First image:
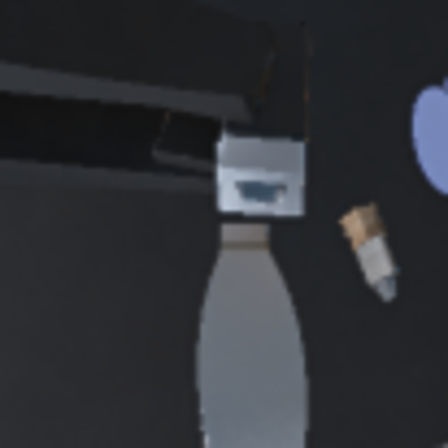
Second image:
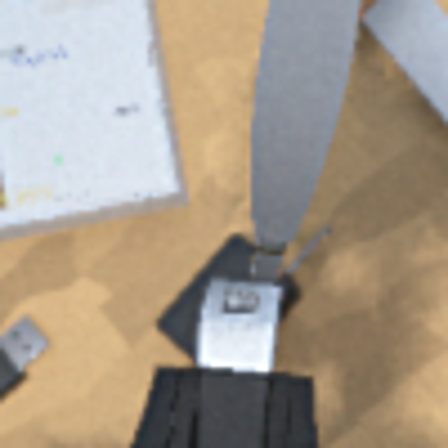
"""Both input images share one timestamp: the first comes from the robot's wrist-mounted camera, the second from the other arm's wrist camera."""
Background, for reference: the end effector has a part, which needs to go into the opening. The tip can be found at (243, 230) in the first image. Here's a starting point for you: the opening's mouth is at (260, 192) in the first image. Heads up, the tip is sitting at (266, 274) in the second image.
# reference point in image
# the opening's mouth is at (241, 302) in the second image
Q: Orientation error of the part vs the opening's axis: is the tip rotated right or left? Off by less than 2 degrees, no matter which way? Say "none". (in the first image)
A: Left

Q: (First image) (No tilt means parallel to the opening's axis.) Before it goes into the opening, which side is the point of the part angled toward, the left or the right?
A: It's angled toward the left.

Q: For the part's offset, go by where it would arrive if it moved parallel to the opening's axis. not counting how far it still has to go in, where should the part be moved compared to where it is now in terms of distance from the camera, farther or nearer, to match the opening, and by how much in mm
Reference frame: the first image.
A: nearer, 3.1 mm

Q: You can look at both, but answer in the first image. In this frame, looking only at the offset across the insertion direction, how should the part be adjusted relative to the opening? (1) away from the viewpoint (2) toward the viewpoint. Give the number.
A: 2

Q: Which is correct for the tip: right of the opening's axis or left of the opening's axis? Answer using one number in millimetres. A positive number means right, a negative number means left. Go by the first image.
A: -2.2

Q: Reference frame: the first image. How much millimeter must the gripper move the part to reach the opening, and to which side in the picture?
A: 2.2 mm to the right

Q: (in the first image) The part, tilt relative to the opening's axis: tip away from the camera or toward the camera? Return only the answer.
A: Toward

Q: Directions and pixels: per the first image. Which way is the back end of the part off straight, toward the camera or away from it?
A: Away from the camera, by 5°.
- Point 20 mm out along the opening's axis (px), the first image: (253, 300)
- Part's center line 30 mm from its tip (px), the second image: (311, 22)
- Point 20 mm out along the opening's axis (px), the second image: (251, 146)
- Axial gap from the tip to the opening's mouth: 5.0 mm
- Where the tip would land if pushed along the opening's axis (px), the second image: (263, 312)
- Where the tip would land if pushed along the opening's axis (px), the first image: (245, 205)
